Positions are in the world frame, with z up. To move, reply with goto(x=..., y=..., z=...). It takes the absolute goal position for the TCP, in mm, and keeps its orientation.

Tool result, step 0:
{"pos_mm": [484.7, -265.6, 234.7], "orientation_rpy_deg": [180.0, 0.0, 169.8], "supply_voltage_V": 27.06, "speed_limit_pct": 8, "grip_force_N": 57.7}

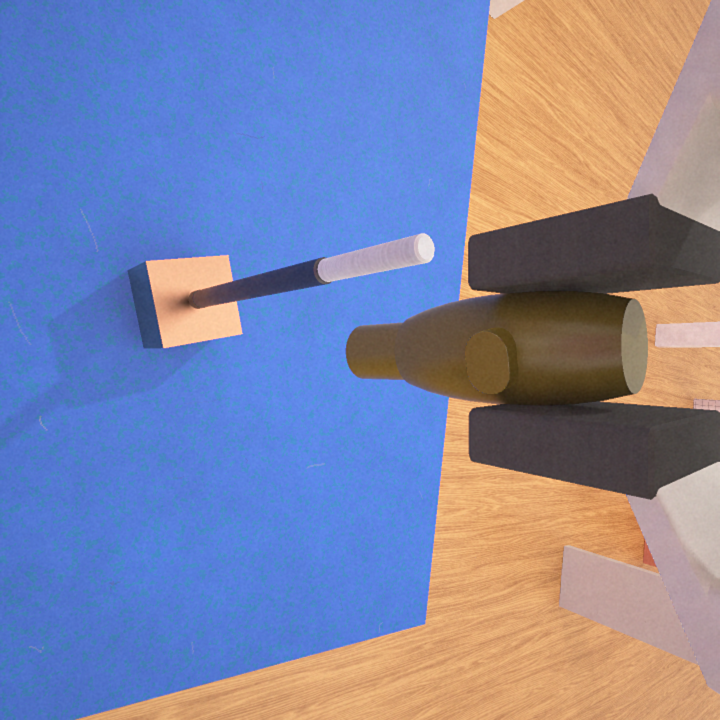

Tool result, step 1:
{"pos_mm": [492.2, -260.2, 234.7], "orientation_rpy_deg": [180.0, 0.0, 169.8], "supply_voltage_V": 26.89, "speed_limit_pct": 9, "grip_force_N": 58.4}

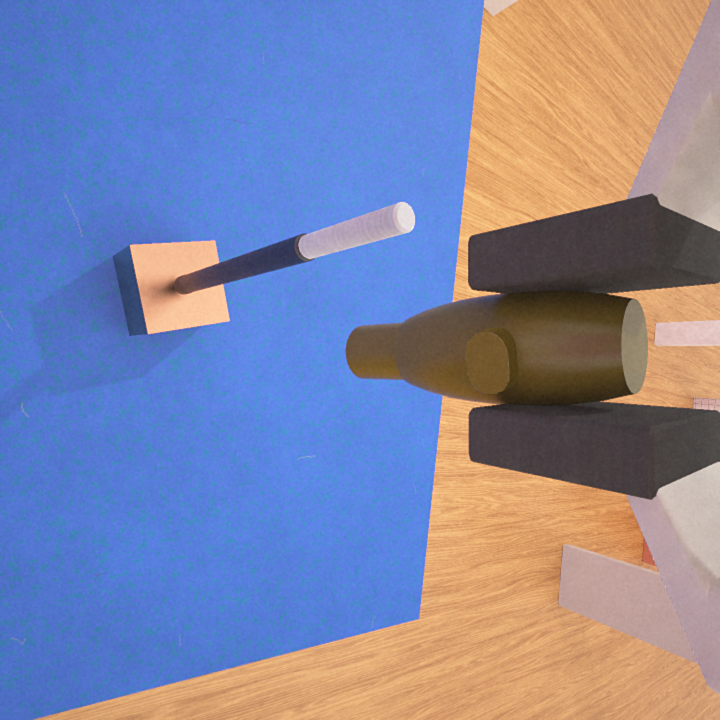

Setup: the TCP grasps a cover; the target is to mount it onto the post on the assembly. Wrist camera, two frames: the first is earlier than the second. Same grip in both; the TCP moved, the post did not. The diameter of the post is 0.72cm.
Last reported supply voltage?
26.89 V
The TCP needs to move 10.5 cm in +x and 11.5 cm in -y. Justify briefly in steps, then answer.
Now at [492.2, -260.2, 234.7]
Move by [105.0, -115.0, 0.0]
x: 492.2 + 105.0 = 597.2
y: -260.2 - 115.0 = -375.2
z: 234.7 + 0.0 = 234.7
Answer: goto(x=597.2, y=-375.2, z=234.7)
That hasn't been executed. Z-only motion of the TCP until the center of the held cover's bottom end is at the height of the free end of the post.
goto(x=492.2, y=-260.2, z=233.8)
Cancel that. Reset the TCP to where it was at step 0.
goto(x=484.7, y=-265.6, z=234.7)
